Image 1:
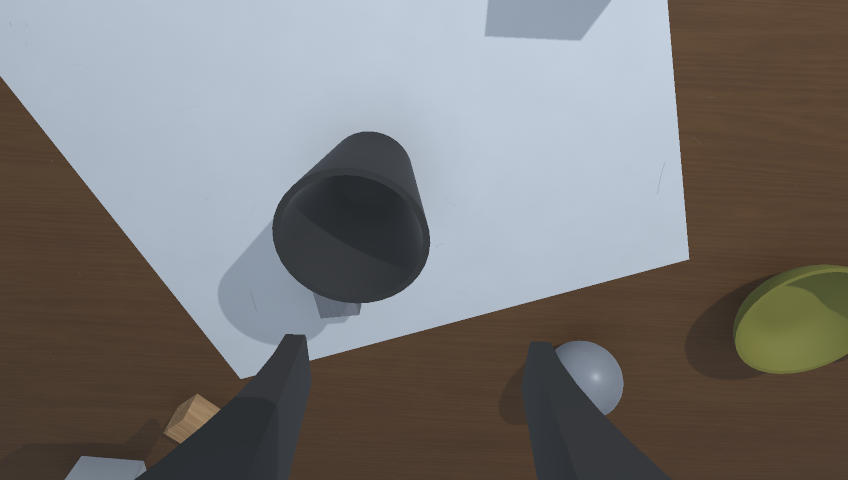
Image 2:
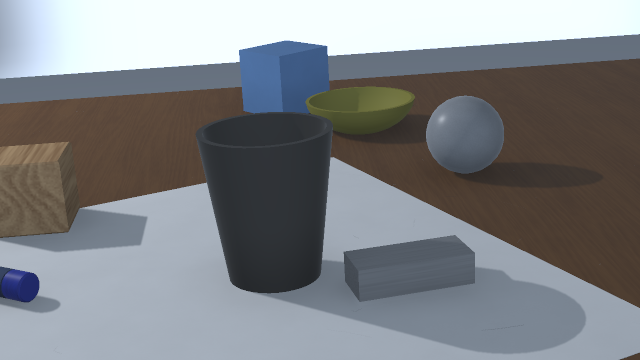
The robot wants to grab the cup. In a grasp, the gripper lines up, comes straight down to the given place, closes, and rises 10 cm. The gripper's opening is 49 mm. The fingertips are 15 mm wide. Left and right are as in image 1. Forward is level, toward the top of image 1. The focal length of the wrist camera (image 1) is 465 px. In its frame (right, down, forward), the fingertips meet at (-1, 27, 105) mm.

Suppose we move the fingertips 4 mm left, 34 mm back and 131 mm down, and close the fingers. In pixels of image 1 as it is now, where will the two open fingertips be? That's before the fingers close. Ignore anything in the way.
(368, 216) and (465, 219)

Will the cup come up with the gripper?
Yes.
